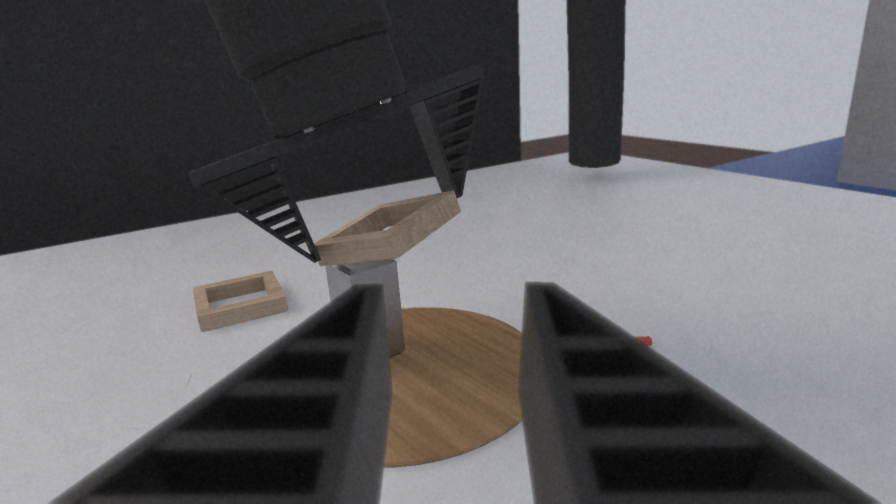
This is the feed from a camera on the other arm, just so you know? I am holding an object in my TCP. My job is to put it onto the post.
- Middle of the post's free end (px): [359, 257]
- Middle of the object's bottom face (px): [391, 238]
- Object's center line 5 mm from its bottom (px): [387, 228]
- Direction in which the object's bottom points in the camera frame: [0.33, 0.90, 0.29]
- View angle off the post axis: 70°
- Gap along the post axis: 9.9 mm
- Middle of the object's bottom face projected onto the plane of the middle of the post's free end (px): [393, 259]
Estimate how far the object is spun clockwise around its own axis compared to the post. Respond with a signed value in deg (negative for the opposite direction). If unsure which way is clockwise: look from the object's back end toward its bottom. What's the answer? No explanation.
-18
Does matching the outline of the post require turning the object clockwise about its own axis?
Yes
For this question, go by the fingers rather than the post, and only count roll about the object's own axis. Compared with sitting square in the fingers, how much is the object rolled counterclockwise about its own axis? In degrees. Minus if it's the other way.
31
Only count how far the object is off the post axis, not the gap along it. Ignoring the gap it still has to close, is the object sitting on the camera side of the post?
Yes
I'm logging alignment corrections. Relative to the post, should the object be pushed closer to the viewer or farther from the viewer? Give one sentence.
It should be pushed farther from the viewer.
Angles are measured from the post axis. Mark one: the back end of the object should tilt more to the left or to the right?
right
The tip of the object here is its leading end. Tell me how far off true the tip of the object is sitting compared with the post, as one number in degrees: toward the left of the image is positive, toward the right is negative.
-15°
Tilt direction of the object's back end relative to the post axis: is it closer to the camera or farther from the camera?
Farther
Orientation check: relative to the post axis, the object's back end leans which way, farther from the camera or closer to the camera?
Farther
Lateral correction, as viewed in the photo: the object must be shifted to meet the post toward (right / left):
Left
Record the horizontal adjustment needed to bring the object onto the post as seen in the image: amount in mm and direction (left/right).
15.0 mm left
